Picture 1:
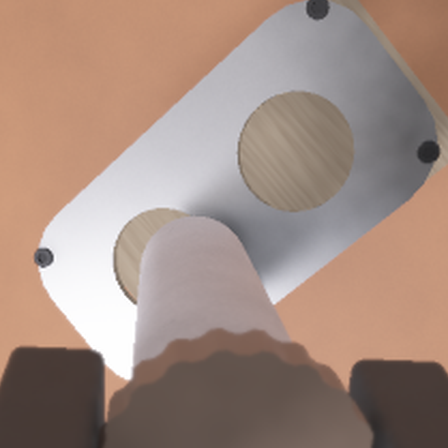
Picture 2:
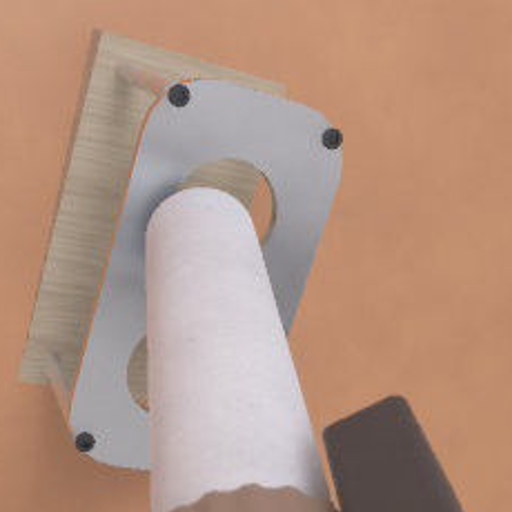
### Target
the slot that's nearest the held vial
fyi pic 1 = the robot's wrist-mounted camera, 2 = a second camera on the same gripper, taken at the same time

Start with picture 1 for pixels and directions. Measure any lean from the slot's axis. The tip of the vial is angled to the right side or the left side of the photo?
It is angled to the left side.
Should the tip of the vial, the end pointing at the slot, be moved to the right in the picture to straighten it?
Yes
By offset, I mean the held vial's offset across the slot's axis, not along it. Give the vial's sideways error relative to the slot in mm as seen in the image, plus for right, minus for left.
+8 mm
